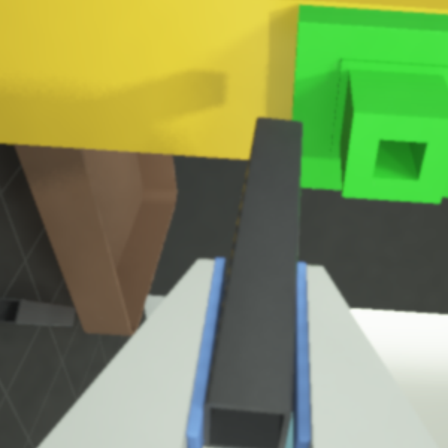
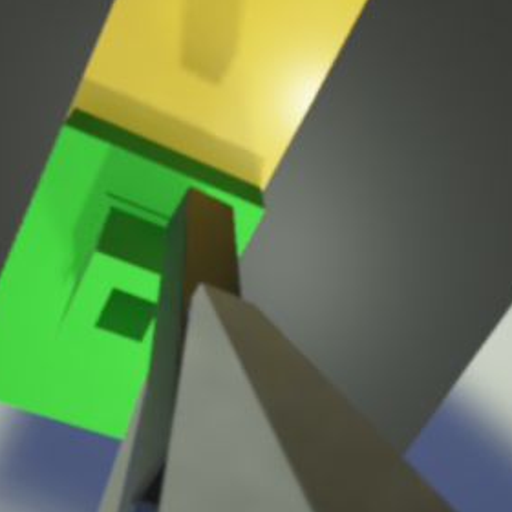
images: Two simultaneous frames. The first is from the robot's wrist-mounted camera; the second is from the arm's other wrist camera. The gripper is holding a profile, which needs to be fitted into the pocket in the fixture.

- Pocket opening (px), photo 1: (399, 160)
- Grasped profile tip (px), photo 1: (277, 138)
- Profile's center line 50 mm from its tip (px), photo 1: (255, 339)
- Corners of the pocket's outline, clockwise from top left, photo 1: (379, 139), (428, 142), (418, 180), (372, 177)
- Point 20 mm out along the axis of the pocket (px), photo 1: (413, 222)
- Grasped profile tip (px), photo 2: (200, 216)
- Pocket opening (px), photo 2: (127, 315)
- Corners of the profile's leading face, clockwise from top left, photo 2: (189, 184), (235, 206), (211, 247), (165, 226)
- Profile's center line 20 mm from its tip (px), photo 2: (199, 270)
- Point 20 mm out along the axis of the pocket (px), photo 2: (113, 382)
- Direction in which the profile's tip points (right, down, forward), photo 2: [-0.10, -0.37, 0.92]
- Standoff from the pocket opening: 0.5 mm
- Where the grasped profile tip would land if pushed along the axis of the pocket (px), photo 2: (200, 215)
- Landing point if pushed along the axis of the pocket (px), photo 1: (277, 137)
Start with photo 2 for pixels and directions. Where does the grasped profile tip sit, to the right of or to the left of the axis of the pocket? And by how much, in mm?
Right, 11.8 mm
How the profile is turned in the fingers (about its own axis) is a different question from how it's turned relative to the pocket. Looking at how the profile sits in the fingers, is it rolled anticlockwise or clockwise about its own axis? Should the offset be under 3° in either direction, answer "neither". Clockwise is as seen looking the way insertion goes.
neither
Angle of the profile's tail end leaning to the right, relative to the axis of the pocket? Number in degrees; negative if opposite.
0
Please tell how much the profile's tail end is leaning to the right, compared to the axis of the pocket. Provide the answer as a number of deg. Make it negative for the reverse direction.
0
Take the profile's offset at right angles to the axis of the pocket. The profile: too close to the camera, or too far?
Too close
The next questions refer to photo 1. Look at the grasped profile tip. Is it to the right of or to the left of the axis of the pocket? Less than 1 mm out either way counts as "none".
Left
